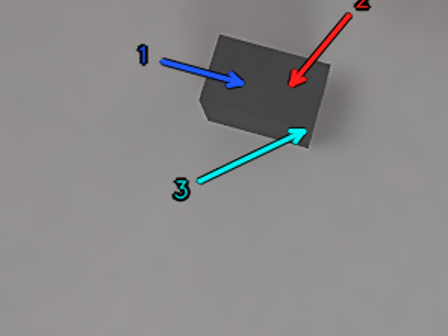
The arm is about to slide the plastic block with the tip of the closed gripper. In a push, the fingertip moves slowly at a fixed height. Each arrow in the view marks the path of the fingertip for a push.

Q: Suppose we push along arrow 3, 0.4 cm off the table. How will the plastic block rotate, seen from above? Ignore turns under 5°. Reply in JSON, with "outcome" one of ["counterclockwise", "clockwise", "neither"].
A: {"outcome": "counterclockwise"}
